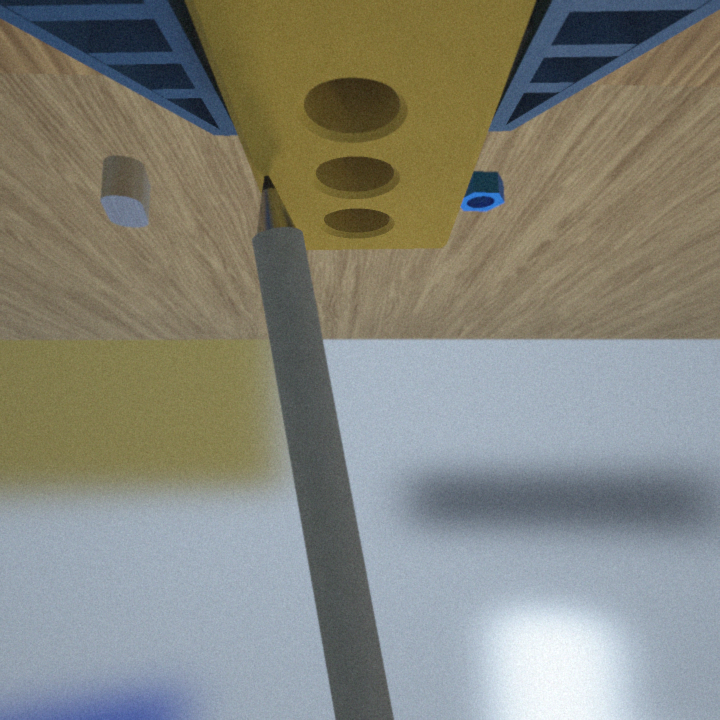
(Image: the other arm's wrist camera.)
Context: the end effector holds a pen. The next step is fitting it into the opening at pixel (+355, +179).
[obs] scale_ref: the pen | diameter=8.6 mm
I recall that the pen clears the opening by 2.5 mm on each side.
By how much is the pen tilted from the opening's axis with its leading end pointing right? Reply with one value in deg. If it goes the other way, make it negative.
-10.5
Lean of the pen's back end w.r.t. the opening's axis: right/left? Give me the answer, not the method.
Right
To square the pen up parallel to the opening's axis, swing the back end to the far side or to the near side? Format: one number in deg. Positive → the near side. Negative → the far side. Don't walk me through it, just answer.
+0.9
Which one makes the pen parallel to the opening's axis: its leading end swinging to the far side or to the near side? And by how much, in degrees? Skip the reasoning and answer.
Far side, 0.9°
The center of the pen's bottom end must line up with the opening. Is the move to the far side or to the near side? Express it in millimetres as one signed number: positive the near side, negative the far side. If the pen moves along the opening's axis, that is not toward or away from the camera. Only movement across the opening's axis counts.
-0.4
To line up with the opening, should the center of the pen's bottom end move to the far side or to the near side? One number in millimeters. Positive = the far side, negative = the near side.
+0.4
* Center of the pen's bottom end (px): (266, 176)
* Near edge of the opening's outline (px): (358, 159)
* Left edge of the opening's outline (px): (315, 178)
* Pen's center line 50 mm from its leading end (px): (319, 468)
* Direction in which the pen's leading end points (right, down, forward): [-0.19, -0.97, 0.14]
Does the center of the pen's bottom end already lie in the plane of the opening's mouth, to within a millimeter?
Yes
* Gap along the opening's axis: 0.2 mm
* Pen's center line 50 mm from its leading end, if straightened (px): (261, 474)
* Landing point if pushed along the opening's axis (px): (266, 175)
